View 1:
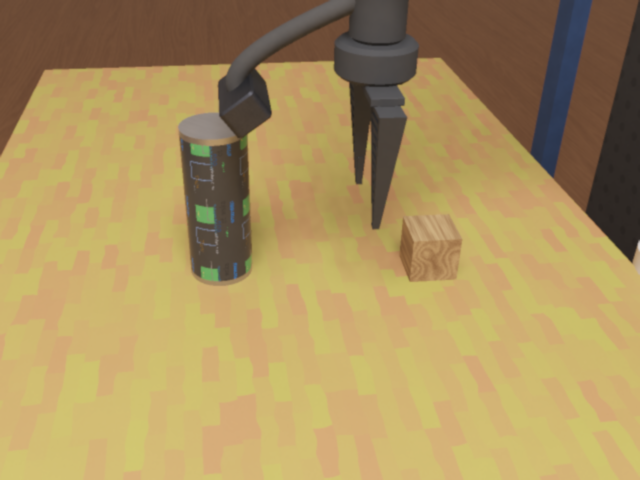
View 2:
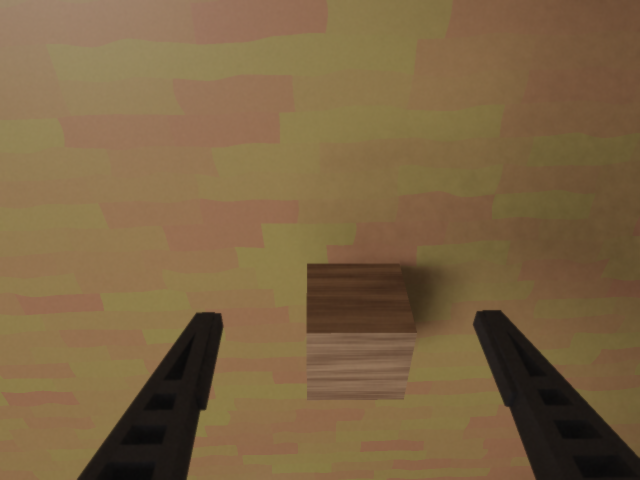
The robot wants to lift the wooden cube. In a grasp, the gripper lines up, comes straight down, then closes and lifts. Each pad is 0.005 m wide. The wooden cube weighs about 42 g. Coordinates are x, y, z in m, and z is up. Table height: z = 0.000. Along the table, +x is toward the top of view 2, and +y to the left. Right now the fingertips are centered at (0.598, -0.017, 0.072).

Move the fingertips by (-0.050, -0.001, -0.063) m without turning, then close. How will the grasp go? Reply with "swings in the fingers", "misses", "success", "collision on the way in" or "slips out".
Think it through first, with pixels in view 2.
Open fingertips: (261, 295) and (411, 294)
Their height above the table: 0.009 m
Way in: clear.
The fingers overlap it by 0.032 m from their tips.
Width at the pads: 0.041 m
Once gripped, the pads press on it head-on.
Weight: about 42 g
Center of mass: (354, 330), 0.010 m horizontally from the middle of where it's gripped
The pads can hold that.
Answer: success
